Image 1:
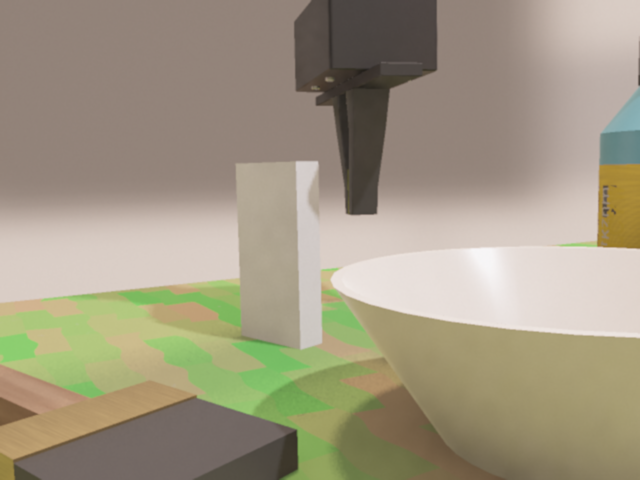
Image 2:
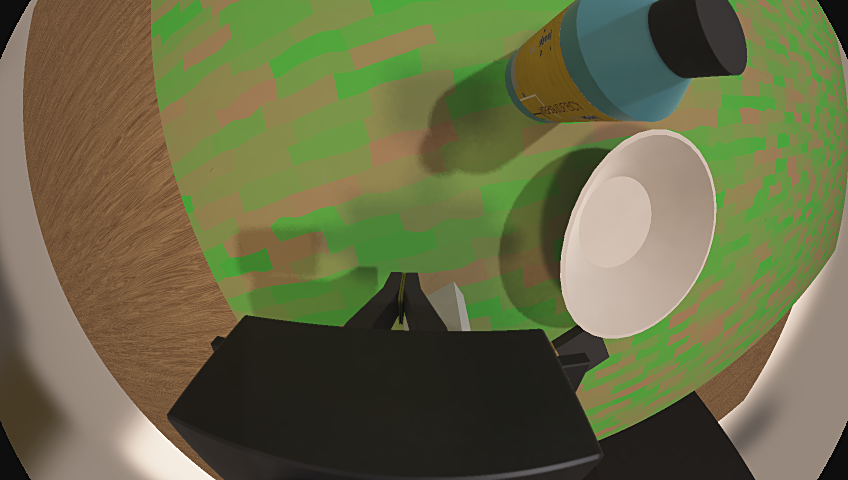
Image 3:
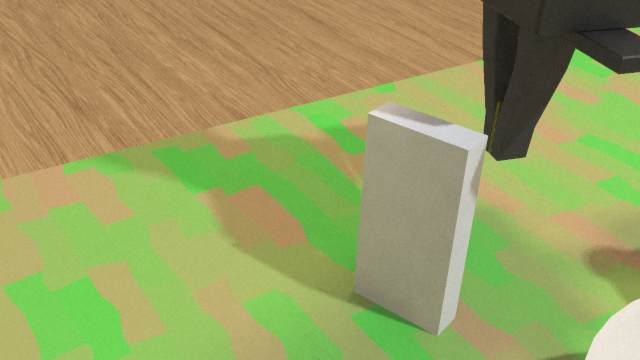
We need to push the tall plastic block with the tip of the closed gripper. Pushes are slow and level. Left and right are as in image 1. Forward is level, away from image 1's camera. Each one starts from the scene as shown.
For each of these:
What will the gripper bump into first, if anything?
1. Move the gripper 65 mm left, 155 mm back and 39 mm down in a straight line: The tall plastic block
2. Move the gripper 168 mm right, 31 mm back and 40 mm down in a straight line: The bottle
